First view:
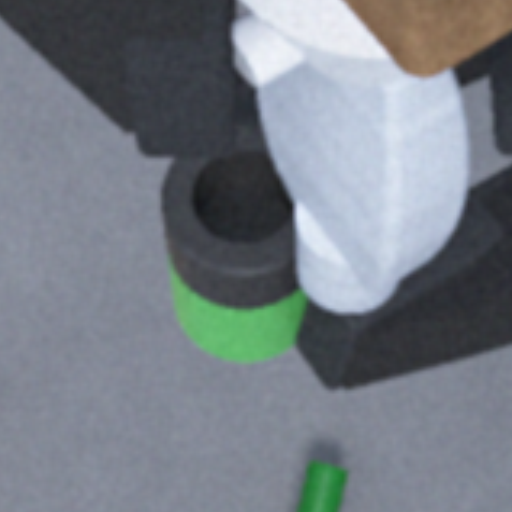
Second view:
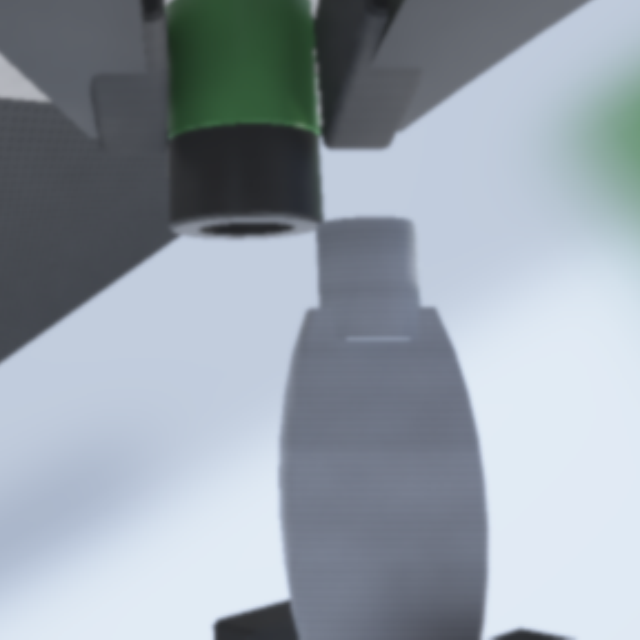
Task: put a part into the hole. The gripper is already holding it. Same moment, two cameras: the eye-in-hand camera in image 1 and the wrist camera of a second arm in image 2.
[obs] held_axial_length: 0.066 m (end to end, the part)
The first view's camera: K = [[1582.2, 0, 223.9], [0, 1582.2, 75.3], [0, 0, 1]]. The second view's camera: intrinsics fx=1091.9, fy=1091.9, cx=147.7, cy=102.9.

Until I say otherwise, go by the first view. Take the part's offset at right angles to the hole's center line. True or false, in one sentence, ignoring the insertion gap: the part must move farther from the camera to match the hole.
True, it must move farther from the camera.

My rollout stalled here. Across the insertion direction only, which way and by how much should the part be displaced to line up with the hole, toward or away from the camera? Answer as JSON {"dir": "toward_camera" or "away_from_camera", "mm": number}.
{"dir": "away_from_camera", "mm": 6.7}

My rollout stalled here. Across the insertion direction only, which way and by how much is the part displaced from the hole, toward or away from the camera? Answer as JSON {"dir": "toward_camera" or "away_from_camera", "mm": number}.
{"dir": "toward_camera", "mm": 6.7}

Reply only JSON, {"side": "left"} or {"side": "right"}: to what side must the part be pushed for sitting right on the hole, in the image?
{"side": "left"}

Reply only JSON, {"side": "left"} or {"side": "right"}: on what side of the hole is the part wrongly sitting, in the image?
{"side": "right"}
